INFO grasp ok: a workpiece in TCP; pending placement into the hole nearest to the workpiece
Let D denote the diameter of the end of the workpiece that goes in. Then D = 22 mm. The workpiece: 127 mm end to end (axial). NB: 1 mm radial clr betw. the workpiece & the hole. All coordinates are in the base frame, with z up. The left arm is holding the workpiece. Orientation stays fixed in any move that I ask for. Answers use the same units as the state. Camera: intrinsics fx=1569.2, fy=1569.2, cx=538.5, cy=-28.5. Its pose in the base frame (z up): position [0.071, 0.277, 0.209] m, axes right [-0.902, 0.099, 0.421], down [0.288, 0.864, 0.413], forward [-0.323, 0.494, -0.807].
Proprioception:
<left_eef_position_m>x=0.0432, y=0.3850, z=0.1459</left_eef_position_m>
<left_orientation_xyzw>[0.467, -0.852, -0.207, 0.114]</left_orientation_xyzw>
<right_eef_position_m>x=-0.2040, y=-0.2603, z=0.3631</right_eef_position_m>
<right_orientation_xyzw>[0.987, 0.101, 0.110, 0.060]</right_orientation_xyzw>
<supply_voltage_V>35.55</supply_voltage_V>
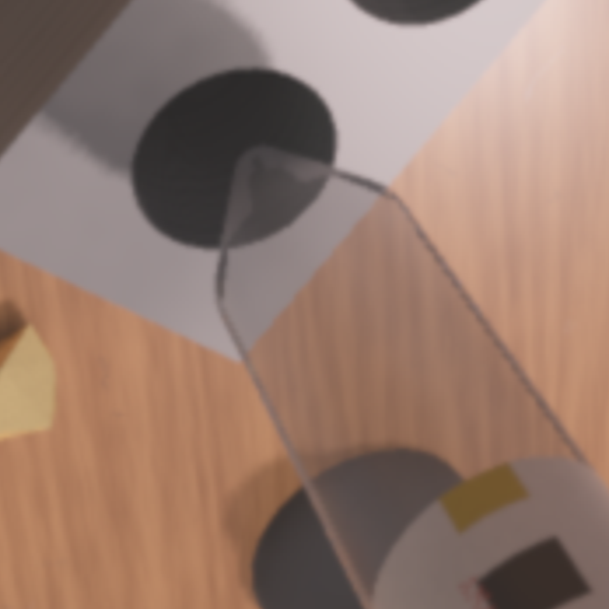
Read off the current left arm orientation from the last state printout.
[0.467, -0.852, -0.207, 0.114]
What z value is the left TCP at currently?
0.1459
